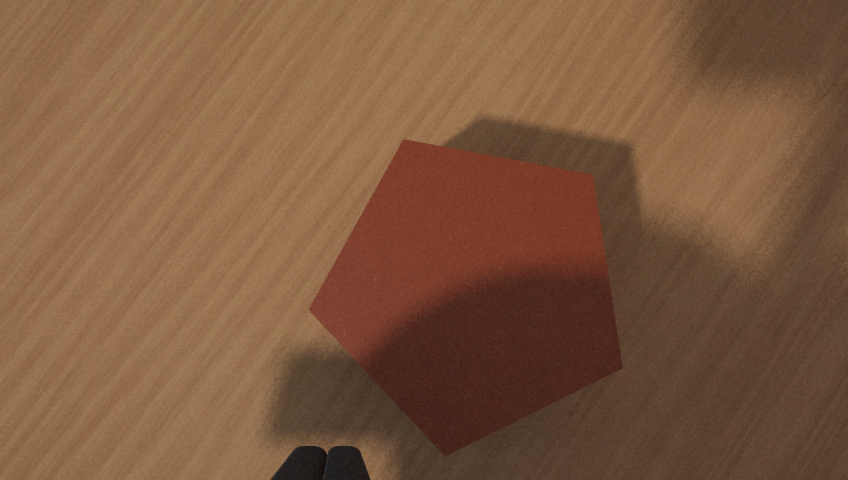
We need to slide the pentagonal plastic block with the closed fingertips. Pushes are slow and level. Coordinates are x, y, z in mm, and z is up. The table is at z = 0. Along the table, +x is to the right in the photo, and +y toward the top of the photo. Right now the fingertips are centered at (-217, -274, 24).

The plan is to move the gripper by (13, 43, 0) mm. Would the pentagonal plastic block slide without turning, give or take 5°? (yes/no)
no

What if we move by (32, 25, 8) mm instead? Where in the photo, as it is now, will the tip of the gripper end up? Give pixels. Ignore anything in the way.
(521, 322)
